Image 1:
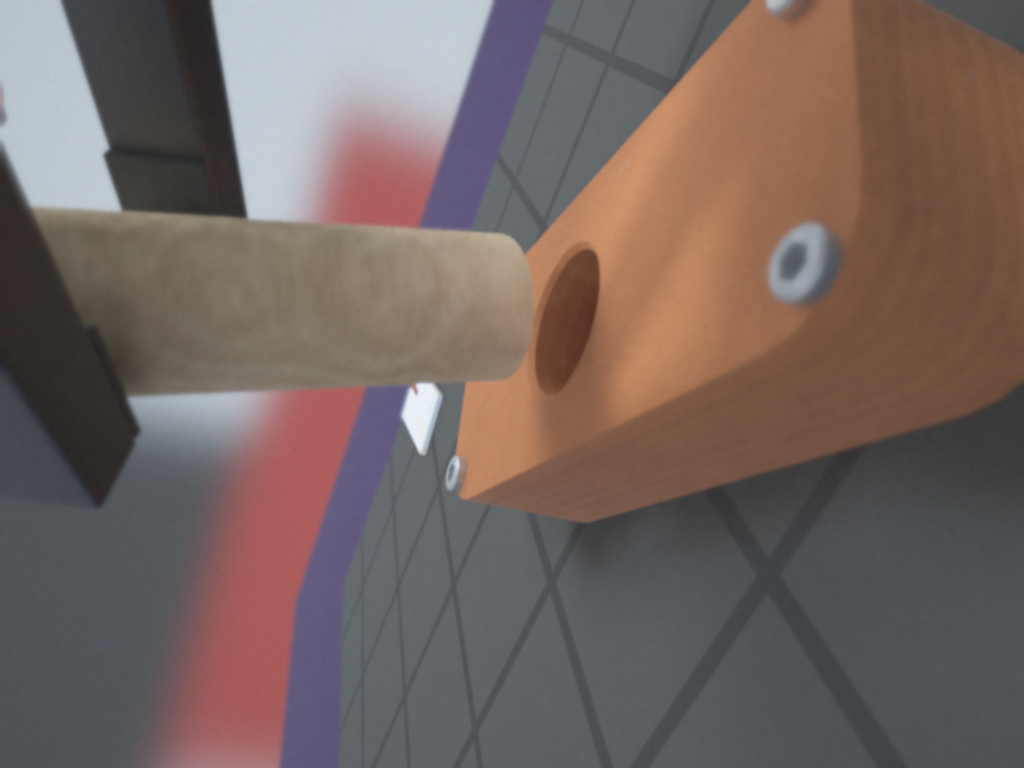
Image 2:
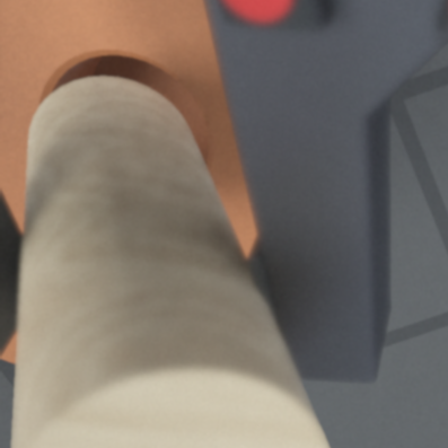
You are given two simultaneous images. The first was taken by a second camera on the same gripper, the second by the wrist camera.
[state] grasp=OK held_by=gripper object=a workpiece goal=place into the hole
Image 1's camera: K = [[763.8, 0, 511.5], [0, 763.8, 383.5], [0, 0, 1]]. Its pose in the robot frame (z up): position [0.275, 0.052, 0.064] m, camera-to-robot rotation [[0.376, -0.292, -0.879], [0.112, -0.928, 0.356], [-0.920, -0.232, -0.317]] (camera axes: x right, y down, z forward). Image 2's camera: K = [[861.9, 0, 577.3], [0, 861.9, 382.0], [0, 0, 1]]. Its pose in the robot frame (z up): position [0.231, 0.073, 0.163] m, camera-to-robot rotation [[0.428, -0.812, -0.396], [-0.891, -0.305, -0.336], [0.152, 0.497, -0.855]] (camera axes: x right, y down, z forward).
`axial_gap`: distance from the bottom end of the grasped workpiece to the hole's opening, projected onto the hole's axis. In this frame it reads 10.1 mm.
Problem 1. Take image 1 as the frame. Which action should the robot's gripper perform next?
Tilt the workpiece's tail end 13.6° toward the top of the picture and 12.9° further from the camera, pivoting on its tip. Move the workpiece 0.8 mm toward the top of the picture and 0.9 mm further from the camera. Then push it straight in.
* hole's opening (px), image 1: (560, 320)
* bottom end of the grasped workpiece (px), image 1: (497, 307)
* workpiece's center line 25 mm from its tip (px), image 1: (322, 306)
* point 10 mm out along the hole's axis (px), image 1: (497, 302)
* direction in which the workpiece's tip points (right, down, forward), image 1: [0.87, -0.04, 0.48]
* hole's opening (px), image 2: (128, 134)
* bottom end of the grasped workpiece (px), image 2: (116, 152)
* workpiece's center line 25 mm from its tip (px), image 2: (128, 216)
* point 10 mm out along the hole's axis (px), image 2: (107, 152)
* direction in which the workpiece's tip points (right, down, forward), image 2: [-0.46, -0.50, 0.74]
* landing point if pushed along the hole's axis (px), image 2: (136, 134)
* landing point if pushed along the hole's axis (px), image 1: (561, 326)
